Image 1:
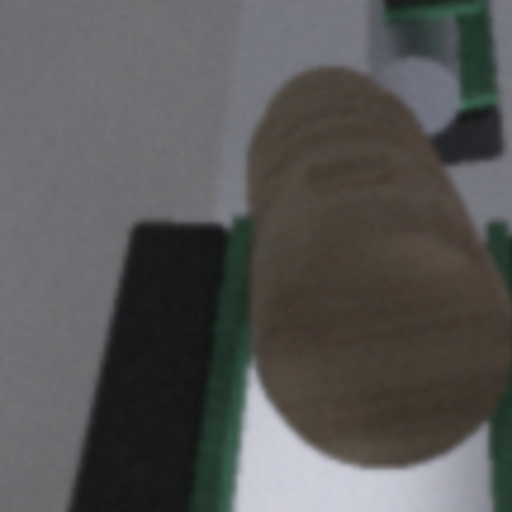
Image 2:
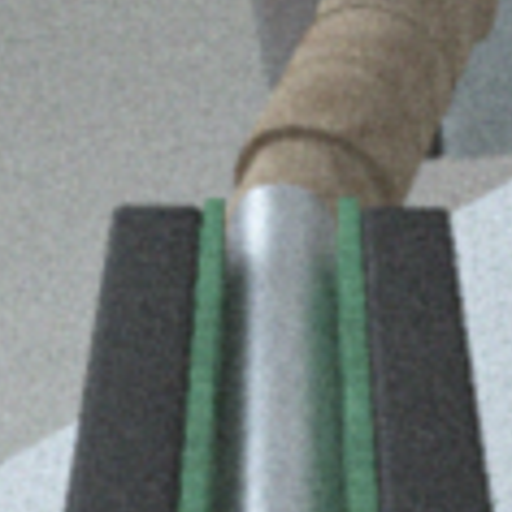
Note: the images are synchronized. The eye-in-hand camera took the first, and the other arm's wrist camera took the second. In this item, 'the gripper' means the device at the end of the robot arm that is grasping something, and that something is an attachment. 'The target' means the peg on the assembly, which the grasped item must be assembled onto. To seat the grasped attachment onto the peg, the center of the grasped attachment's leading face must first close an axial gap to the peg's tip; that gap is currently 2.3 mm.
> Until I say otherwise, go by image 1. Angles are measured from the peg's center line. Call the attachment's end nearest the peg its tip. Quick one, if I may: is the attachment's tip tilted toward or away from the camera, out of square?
Away

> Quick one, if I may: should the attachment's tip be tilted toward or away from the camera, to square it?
Toward

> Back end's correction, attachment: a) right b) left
b

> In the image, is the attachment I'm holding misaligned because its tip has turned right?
No

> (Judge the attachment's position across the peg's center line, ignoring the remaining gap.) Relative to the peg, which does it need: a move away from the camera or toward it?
toward
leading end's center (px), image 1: (330, 133)
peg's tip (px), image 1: (413, 98)
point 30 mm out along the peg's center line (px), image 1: (418, 294)
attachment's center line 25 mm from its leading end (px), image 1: (348, 203)
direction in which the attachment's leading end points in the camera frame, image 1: [-0.06, -0.23, 0.97]
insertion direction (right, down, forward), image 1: [0.02, -0.55, 0.84]
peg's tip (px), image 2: (281, 227)
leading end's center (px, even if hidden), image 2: (267, 288)
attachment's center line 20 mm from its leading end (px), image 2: (336, 151)
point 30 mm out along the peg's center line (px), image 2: (283, 58)
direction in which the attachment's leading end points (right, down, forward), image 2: [-0.32, 0.61, -0.73]
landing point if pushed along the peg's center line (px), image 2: (267, 304)
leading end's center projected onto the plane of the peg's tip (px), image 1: (330, 120)

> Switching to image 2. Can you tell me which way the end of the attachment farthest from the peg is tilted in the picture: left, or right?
Right

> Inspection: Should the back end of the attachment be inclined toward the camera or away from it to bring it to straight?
The back end should be inclined 9° away from the camera.

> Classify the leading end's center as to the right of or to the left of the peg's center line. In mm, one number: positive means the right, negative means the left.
-1.1

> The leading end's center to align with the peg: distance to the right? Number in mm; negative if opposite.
1.1
